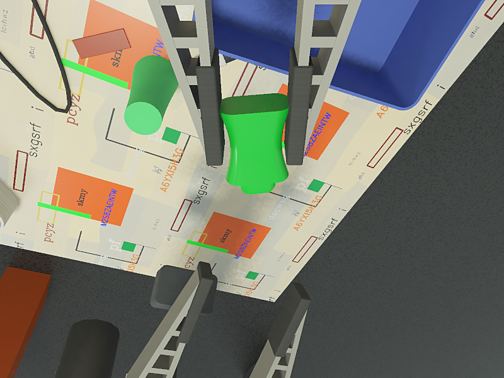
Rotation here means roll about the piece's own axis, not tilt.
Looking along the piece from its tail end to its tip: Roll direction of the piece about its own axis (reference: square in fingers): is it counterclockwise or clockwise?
counterclockwise

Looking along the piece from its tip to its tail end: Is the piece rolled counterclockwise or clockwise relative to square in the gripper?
clockwise
